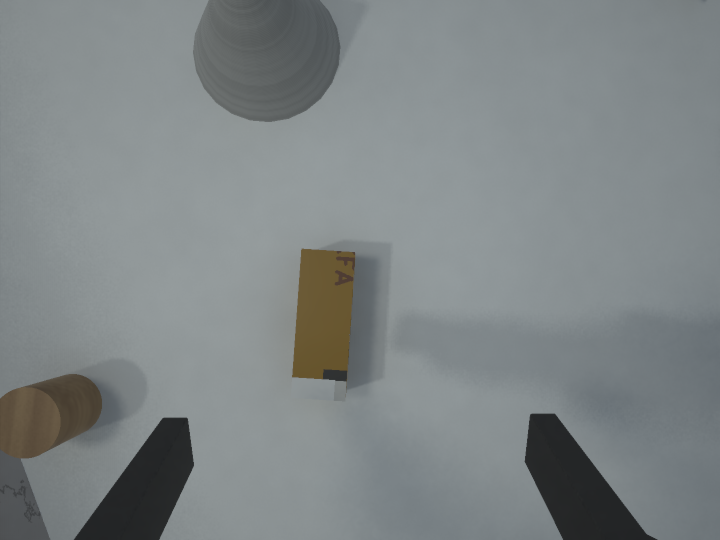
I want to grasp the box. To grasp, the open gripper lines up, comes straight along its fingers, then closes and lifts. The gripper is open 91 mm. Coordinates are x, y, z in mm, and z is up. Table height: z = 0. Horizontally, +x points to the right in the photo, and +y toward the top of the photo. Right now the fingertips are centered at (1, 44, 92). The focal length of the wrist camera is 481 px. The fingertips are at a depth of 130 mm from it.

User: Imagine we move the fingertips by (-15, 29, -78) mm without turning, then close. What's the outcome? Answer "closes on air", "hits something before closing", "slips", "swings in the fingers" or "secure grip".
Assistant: secure grip

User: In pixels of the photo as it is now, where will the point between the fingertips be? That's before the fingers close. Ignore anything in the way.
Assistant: (325, 318)
